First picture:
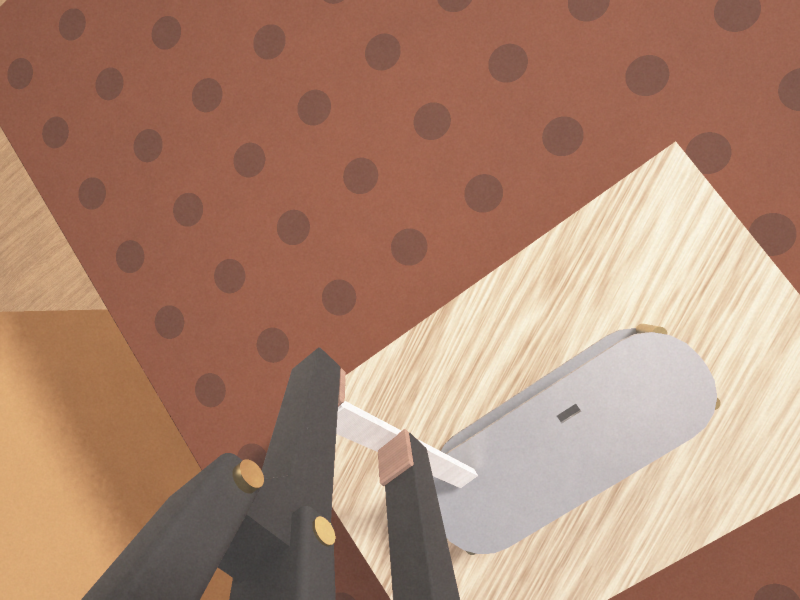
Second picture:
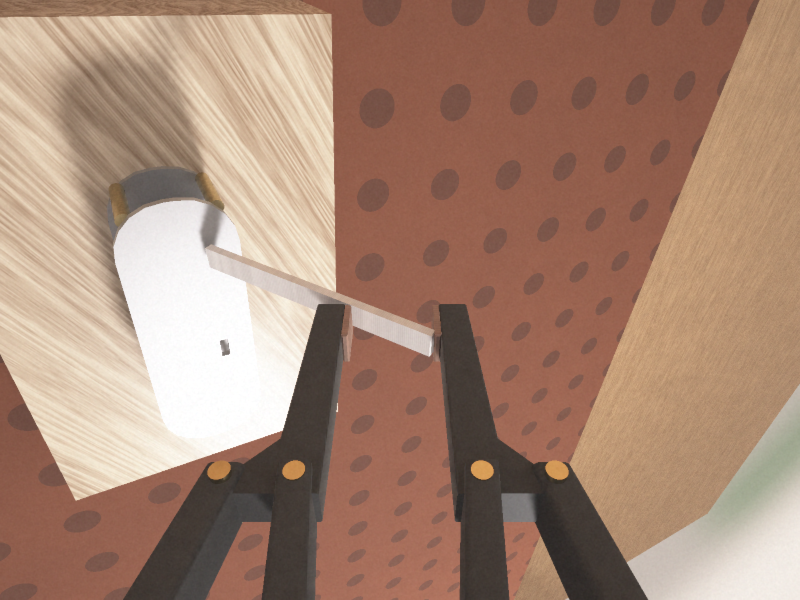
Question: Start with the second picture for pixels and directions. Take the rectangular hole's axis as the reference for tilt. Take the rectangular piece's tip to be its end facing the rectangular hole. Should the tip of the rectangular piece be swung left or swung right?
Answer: It should be swung right.

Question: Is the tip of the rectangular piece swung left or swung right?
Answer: It's swung left.

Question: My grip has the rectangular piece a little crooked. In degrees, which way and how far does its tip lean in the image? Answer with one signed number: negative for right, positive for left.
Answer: 33°

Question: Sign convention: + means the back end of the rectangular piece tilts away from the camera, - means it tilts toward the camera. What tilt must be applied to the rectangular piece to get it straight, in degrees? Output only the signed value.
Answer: -6

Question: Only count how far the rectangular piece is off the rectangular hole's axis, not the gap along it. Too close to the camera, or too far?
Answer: Too close.

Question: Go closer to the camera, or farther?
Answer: Farther.

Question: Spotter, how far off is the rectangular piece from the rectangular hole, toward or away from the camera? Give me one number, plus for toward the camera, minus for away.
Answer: +42.8 mm
